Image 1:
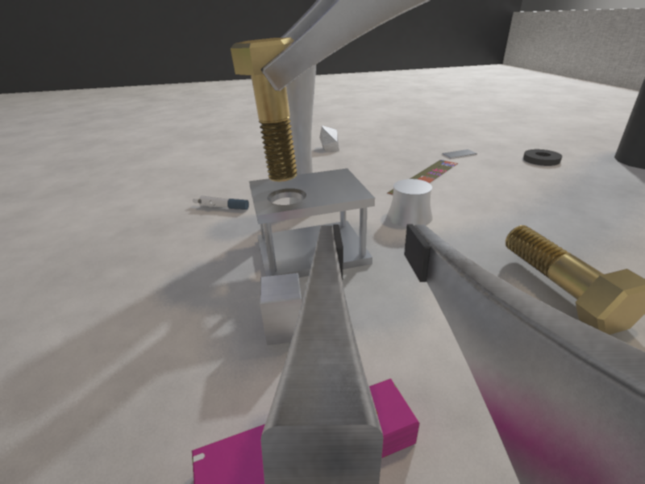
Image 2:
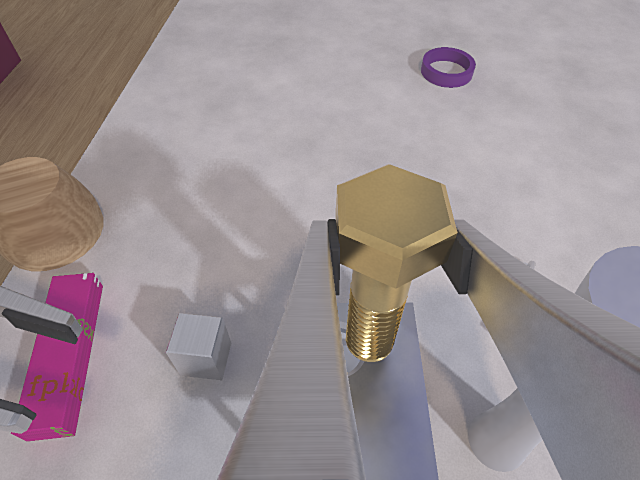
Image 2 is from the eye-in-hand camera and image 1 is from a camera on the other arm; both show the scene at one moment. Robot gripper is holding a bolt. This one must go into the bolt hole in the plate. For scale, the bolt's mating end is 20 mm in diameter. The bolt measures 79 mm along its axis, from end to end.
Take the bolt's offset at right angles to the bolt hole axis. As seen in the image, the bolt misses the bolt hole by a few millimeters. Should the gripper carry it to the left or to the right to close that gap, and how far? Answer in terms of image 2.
To the left, 13.0 mm
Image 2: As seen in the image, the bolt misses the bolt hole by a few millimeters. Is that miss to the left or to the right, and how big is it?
To the right, 13.0 mm
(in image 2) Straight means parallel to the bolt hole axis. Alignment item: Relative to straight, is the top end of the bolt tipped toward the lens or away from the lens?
The top end is tipped 3° away from the lens.
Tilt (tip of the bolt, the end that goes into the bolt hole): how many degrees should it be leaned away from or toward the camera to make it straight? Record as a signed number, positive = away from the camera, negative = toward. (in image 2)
3°
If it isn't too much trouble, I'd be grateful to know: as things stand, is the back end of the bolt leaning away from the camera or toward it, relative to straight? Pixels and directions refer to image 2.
Away
